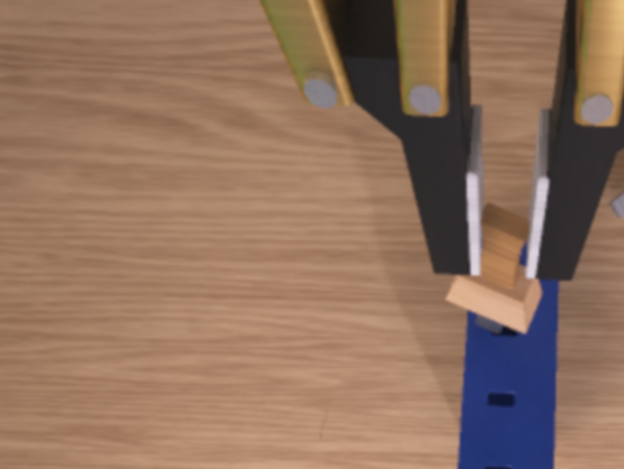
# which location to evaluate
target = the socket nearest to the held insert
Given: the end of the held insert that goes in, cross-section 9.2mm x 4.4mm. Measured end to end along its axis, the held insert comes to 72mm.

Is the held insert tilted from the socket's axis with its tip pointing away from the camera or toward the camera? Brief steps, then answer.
If it were straight, the held insert would be seen about 26° from end-on
It's seen about 18° from end-on
Its back end leans 26 - 18 = 8° toward the camera, so its tip points away from the camera
Answer: away
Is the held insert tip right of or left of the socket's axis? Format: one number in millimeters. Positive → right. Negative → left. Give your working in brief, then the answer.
Tip at (489, 324), socket at (504, 329)
Gap along the axis ≈ 2.5 mm
Pushed straight in, it lands at (489, 327)
Its miss has a component of 15.4 px left
Scale that way ≈ 2.84 px/mm
Offset = 15.4 / 2.84 = 5.4 mm
Answer: -5.4
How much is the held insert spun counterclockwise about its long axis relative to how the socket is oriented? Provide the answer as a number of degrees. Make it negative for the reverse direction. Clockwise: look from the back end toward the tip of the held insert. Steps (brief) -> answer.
Across its tip, its midline runs from (477, 319) to (501, 329)
Matched to the socket, that would run from (476, 323) to (502, 325)
So it's rolled about 19° clockwise
Answer: -19
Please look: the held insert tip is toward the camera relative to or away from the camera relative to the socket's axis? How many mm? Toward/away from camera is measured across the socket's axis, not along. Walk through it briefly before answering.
Tip at (489, 324), socket at (504, 329)
Gap along the axis ≈ 2.5 mm
Pushed straight in, it lands at (489, 327)
Its miss has a component of 1.0 px away from the camera
Scale that way ≈ 2.62 px/mm
Offset = 1.0 / 2.62 = 0.4 mm
Answer: away, 0.4 mm
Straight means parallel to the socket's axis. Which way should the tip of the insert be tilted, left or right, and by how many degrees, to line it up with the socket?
Right, 3 degrees
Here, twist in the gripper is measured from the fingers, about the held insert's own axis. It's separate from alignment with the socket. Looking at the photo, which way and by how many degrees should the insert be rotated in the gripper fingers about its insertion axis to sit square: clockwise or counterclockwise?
counterclockwise, 19°
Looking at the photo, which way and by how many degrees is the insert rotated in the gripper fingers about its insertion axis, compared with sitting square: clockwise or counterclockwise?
clockwise, 19°
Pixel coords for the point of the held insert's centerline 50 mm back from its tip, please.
(499, 264)
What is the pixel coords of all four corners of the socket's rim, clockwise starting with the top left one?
(491, 322), (518, 323), (517, 335), (491, 334)
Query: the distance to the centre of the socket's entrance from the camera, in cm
19.7 cm
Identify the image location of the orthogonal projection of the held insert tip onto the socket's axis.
(505, 325)
